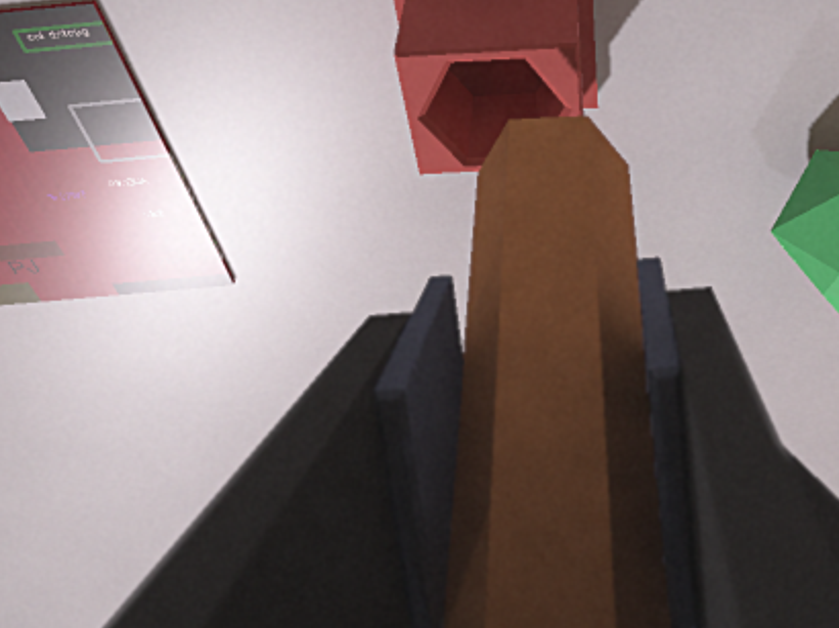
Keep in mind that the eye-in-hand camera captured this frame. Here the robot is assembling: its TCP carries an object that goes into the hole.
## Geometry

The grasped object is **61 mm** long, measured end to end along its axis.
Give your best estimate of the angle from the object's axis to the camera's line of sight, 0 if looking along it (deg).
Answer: 41
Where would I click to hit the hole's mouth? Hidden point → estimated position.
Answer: [494, 114]
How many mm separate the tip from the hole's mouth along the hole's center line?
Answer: 10.8 mm
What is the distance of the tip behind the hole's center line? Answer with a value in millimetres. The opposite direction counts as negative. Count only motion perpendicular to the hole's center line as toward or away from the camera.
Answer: -1.9
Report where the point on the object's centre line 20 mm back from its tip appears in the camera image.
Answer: [554, 301]
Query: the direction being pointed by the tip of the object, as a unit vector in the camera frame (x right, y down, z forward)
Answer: [-0.03, -0.66, 0.75]
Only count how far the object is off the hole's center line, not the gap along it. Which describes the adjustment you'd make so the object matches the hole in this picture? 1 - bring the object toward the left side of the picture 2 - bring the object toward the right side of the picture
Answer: 1
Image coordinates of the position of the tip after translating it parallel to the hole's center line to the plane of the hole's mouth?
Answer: [552, 103]
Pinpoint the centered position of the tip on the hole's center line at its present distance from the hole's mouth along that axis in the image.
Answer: [490, 174]
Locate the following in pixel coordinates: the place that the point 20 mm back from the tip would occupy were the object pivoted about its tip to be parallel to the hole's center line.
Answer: [554, 301]
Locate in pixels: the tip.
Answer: [553, 162]
